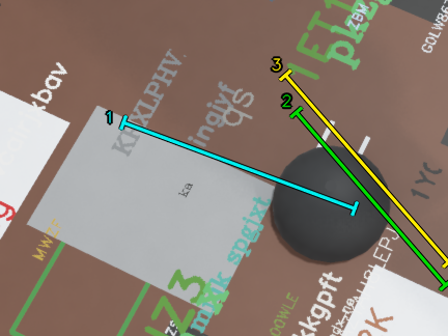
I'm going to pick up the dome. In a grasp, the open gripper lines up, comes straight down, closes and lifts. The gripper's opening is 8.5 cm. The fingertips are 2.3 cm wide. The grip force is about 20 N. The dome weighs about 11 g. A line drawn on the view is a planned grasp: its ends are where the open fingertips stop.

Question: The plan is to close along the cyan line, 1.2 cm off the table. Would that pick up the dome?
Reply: No
